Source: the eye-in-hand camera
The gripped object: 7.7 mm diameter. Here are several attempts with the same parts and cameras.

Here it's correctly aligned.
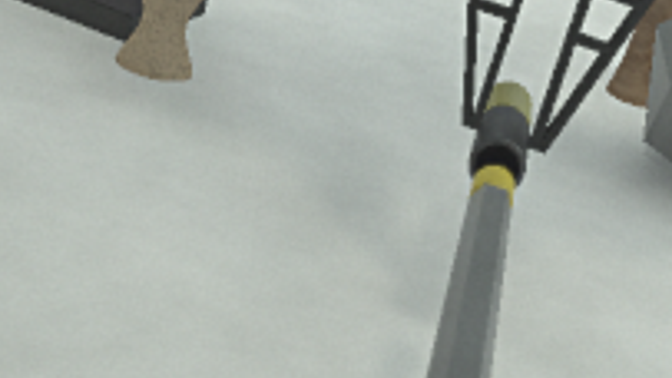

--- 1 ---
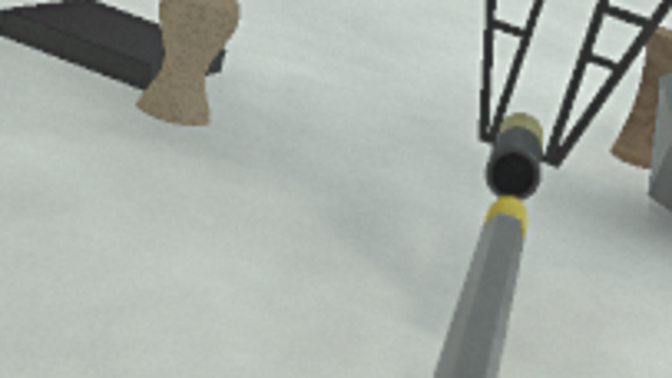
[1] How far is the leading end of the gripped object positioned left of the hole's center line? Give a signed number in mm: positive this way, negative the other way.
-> 0.3
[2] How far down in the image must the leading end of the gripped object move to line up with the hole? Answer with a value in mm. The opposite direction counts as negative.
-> -4.1
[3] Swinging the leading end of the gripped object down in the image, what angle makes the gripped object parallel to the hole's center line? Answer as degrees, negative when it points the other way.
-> 2
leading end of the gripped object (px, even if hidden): [507, 216]
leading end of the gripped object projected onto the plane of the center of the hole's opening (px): [511, 195]
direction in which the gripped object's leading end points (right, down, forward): [-0.02, -0.19, 0.98]
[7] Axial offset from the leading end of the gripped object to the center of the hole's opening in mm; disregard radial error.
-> Can't tell exactly from nearly end-on: roughly 0 to 30 mm. A side view would settle it.

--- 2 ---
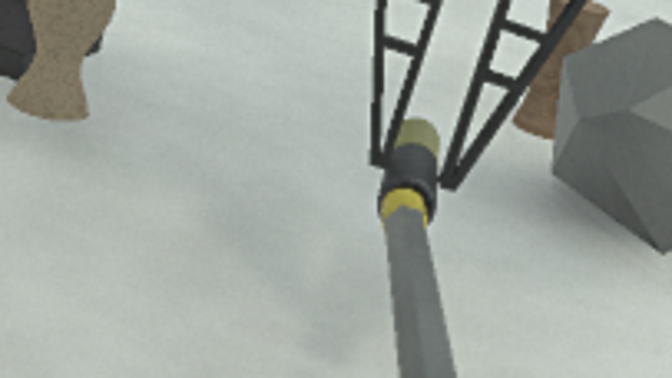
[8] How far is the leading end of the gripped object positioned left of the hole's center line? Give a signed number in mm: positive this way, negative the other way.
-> 0.3
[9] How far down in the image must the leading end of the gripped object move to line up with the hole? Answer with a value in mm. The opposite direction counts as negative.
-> 2.3
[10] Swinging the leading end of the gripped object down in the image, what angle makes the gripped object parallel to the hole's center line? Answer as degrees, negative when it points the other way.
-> -1
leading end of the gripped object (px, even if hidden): [402, 207]
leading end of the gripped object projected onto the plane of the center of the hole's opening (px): [404, 194]
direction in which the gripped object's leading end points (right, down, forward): [-0.17, -0.20, 0.96]
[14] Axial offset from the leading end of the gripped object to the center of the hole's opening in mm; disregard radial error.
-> Can't tell exactly from nearly end-on: roughly 0 to 16 mm. A side view would settle it.

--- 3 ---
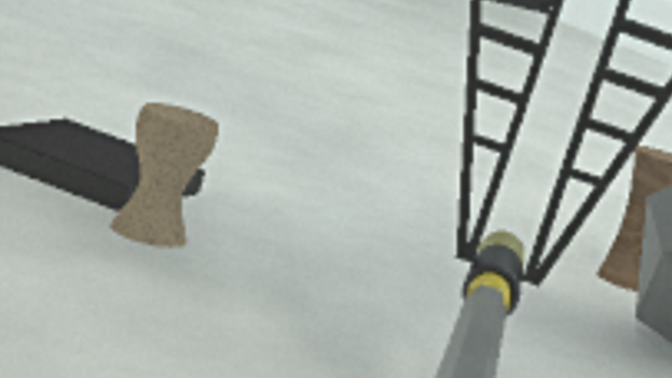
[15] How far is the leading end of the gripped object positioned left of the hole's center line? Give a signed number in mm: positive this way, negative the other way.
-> 0.0
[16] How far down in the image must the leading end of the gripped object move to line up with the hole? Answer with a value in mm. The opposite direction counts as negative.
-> 1.4
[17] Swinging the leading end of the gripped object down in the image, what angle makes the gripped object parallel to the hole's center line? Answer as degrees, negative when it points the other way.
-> 0
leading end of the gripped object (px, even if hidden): [489, 293]
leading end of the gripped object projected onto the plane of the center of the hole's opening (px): [491, 285]
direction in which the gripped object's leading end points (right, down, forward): [-0.05, -0.07, 1.00]
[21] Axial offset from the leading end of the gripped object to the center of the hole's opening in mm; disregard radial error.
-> Can't tell exactly from nearly end-on: roughly 0 to 16 mm. A side view would settle it.

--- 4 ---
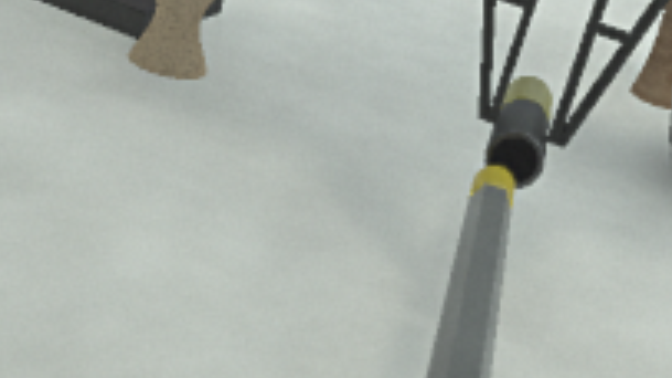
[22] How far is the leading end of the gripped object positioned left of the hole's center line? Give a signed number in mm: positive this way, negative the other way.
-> 3.6
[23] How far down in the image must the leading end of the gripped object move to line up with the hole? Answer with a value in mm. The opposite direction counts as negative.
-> -3.6
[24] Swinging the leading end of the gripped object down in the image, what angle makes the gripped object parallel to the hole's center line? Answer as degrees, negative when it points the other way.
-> 1
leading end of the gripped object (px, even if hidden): [493, 184]
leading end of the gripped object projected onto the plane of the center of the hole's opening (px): [495, 179]
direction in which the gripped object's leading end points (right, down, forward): [-0.04, -0.24, 0.97]
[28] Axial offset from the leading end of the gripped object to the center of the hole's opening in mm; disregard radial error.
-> Can't tell exactly from nearly end-on: roughly 0 to 10 mm. A side view would settle it.
